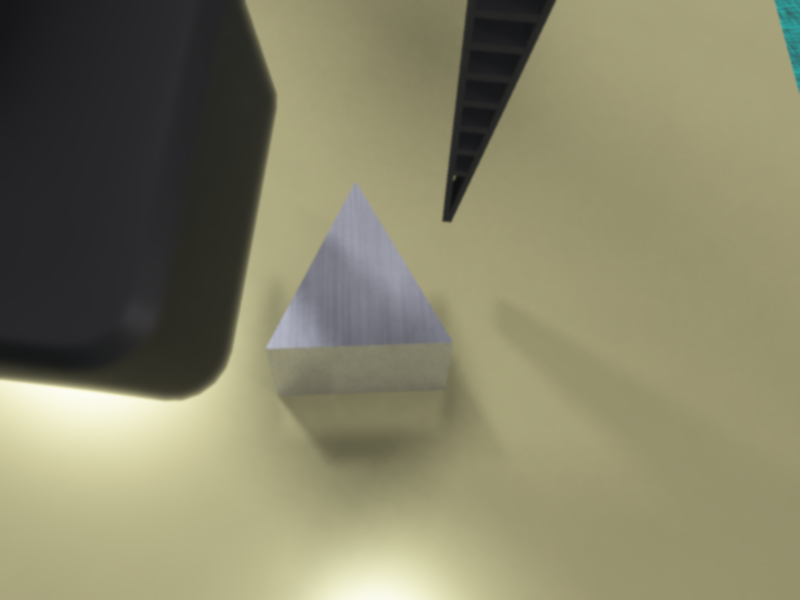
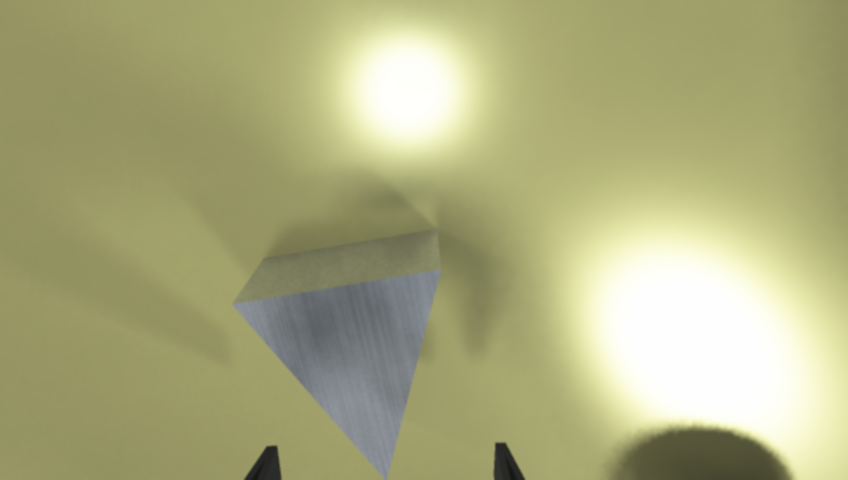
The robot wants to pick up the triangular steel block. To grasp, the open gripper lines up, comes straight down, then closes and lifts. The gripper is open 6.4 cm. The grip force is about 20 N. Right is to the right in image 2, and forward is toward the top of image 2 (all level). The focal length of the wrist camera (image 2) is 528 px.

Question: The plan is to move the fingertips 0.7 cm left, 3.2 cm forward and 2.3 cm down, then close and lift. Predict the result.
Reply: It's held firmly, and lifts cleanly.

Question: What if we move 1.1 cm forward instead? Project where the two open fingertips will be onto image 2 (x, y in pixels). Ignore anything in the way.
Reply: (276, 433) and (496, 430)
